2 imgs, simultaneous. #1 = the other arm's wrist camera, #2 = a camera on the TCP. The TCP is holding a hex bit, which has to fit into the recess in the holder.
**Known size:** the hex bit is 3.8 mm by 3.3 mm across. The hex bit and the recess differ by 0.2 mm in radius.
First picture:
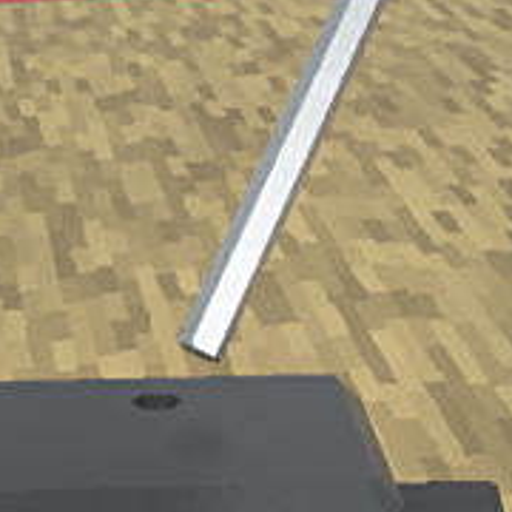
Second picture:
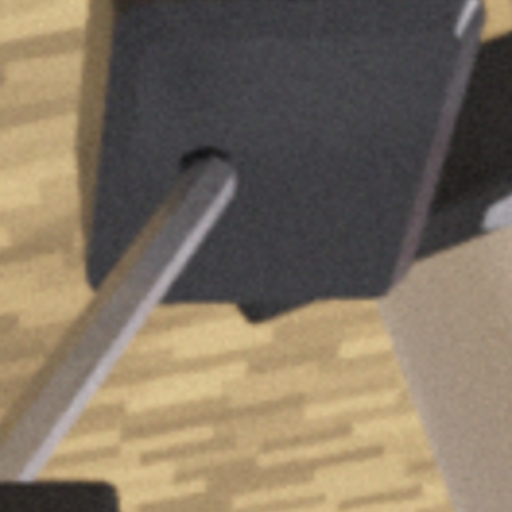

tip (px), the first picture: x=197, y=354
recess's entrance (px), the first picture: x=157, y=401
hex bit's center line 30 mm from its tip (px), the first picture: x=355, y=13
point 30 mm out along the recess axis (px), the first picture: x=150, y=11
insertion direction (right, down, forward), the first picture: [0.03, 0.95, 0.31]
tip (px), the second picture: x=213, y=176
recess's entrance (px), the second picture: x=204, y=161
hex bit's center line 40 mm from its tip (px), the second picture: x=29, y=432
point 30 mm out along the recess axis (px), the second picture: x=247, y=505
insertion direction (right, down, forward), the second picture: [-0.01, -0.83, 0.56]
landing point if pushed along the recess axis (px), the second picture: x=208, y=136
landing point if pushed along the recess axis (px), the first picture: x=198, y=400
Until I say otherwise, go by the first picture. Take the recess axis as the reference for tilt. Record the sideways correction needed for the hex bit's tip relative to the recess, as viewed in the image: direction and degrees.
Right, 25°
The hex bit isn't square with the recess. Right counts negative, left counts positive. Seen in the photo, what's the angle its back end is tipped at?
-25°
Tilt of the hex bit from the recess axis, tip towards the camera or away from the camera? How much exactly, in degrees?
towards, 28°
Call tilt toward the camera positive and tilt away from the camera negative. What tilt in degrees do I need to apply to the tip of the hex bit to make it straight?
-28°
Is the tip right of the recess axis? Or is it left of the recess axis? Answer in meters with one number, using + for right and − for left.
0.003
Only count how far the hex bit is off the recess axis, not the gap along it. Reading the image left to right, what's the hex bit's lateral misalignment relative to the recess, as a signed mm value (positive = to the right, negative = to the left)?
+3 mm
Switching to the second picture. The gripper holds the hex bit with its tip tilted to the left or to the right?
The tip is tilted to the right.
